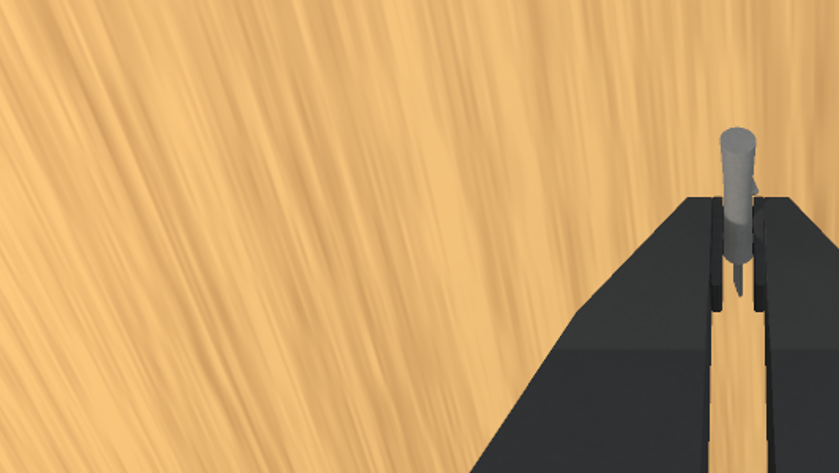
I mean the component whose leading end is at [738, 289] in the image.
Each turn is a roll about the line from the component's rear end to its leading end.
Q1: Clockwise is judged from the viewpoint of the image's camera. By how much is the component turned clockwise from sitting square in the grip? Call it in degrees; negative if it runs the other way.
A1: -16

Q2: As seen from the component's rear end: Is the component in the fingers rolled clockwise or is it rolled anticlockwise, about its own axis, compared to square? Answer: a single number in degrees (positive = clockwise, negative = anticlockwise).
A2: -16
